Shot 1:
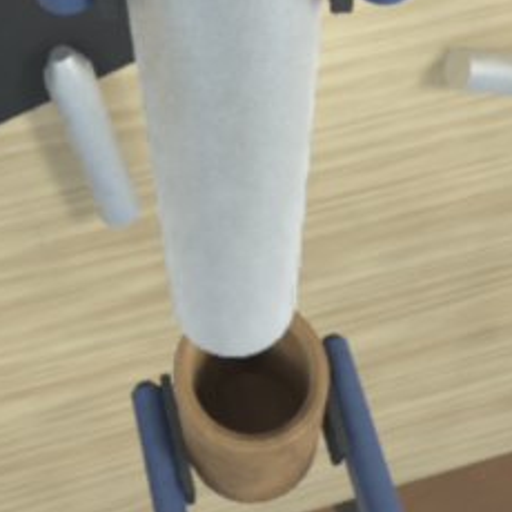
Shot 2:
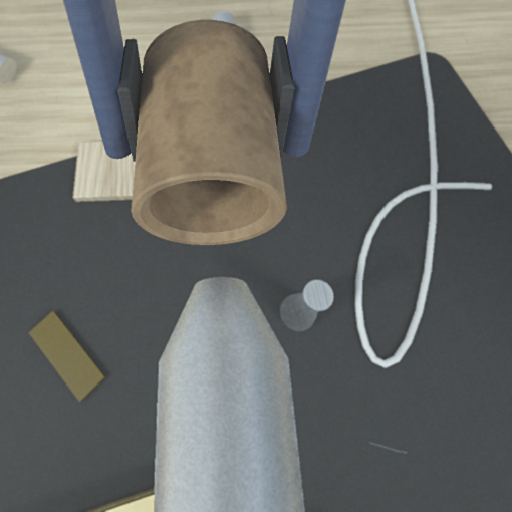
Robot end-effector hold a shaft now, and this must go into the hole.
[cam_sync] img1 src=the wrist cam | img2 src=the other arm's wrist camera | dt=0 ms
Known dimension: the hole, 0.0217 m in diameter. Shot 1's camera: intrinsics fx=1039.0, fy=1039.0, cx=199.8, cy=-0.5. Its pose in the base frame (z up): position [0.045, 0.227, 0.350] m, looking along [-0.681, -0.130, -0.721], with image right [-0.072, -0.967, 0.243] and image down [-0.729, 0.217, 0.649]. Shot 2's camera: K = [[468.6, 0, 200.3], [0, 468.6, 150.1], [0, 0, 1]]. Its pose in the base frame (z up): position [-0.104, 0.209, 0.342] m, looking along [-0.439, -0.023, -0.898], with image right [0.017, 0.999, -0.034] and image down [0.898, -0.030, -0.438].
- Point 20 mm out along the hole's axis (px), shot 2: [211, 330]
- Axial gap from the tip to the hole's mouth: 12 mm
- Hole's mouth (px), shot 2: [208, 214]
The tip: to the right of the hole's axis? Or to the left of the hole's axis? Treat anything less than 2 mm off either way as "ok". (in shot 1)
Left
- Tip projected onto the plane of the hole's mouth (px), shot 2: [218, 225]
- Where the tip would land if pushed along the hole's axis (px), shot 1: [234, 347]
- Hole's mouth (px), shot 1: [250, 369]
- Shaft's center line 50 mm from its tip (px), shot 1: [230, 181]
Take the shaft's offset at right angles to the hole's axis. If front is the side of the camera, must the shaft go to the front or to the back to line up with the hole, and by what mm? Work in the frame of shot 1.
To the front, 4 mm.
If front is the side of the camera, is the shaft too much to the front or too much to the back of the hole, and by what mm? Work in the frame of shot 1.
Too much to the back, 4 mm.
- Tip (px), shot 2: [220, 286]
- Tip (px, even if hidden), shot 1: [233, 323]
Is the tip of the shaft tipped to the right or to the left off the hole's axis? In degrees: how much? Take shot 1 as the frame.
0 degrees
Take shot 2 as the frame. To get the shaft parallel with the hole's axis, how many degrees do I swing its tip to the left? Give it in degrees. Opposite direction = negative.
0
